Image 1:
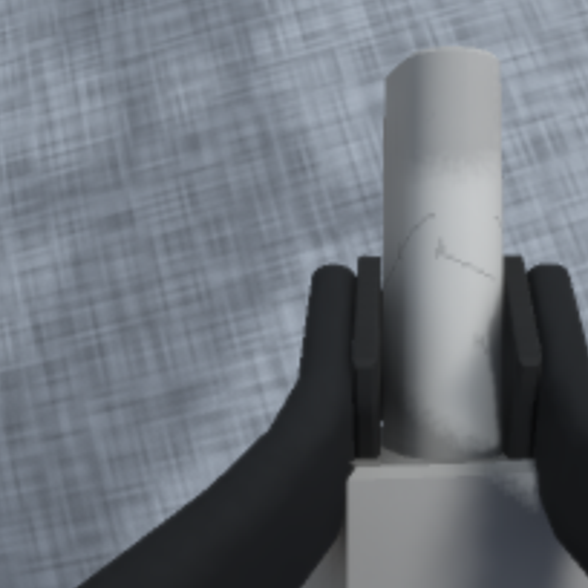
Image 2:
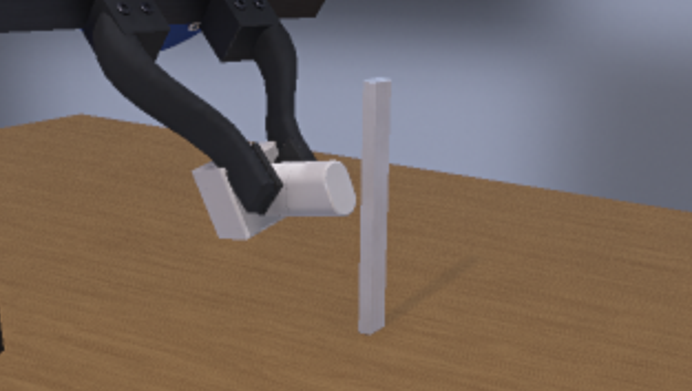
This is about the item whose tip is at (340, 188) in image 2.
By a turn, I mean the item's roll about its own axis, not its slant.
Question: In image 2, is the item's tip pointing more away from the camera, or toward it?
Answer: Toward
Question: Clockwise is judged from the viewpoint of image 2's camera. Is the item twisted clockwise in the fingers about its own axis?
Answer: No
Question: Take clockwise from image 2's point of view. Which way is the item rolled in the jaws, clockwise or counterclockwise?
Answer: Counterclockwise
